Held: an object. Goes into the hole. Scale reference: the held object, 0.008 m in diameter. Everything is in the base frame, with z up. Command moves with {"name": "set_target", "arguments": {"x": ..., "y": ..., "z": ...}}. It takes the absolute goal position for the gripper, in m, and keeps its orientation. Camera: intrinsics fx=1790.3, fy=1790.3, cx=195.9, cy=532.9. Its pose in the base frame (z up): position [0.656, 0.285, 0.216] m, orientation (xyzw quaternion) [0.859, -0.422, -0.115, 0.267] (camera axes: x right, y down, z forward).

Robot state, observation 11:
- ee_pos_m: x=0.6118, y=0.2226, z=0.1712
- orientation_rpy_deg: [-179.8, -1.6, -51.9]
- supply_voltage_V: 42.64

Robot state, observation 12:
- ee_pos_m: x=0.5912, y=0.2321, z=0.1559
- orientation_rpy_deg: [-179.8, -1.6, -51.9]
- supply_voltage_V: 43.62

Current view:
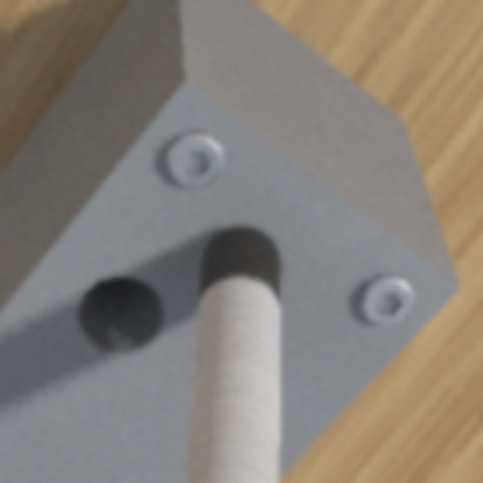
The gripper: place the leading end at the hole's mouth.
{"name": "set_target", "arguments": {"x": 0.5781, "y": 0.2377, "z": 0.1555}}

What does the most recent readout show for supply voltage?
43.62 V
